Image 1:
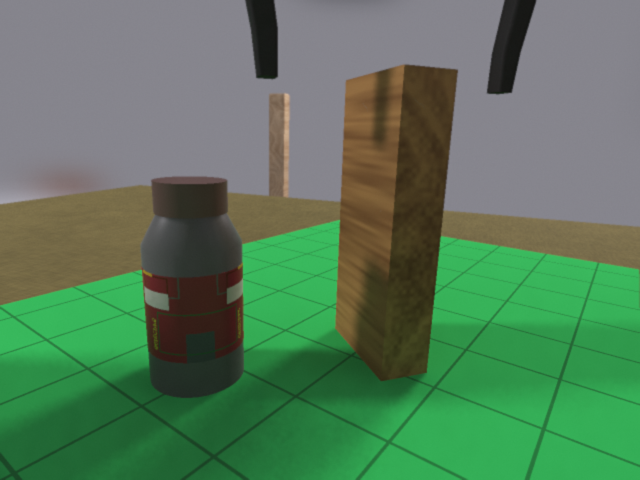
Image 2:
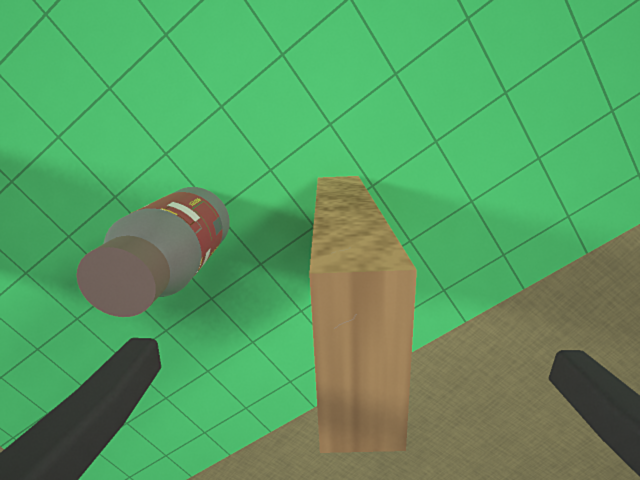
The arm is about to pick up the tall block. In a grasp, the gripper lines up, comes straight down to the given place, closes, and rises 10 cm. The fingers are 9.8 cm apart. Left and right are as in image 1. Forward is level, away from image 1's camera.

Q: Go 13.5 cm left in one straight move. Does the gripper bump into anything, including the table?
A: Yes.
